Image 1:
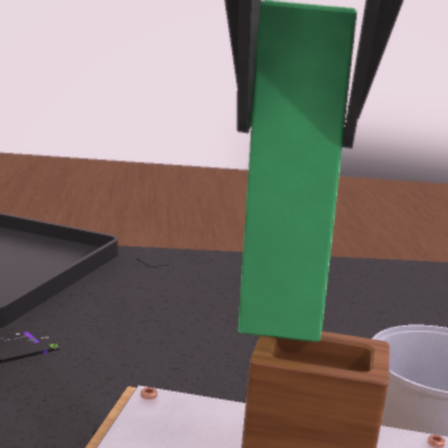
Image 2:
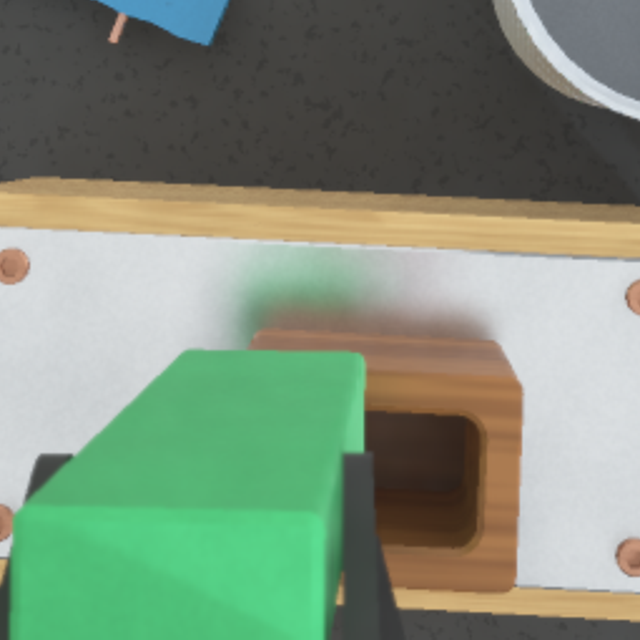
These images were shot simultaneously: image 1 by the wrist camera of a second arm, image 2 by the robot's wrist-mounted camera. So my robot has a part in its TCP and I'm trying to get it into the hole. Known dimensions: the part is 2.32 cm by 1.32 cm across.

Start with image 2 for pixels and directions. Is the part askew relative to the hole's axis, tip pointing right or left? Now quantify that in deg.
1° right
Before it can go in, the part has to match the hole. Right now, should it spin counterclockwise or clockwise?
clockwise
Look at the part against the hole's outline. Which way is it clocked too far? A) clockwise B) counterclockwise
B
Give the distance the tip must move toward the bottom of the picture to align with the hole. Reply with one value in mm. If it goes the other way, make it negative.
9
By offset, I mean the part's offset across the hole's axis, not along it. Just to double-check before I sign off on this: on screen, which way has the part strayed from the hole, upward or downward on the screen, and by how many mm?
Upward, 9 mm
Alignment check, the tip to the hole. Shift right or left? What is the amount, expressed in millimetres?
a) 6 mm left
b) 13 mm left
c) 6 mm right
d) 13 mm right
d
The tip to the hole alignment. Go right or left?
Right
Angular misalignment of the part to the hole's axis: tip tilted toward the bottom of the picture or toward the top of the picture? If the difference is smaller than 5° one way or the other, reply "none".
none
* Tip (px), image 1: (280, 329)
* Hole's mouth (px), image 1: (323, 350)
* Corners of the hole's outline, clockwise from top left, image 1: (279, 331), (372, 345), (370, 372), (271, 356)
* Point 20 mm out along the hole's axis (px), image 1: (332, 283)
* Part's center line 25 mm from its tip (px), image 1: (288, 246)
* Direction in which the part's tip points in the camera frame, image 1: [-0.08, 0.91, 0.40]
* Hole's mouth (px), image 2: (372, 478)
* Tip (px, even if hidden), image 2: (271, 403)
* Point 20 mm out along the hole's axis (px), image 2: (372, 516)
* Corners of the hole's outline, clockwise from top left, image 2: (270, 406), (482, 417), (476, 551), (263, 540)
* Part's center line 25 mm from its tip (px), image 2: (251, 441)
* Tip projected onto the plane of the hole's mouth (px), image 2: (271, 402)
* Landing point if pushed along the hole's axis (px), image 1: (280, 330)
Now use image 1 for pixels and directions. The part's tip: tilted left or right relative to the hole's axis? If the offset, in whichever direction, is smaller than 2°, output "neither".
neither
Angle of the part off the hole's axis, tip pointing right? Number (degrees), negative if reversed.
1
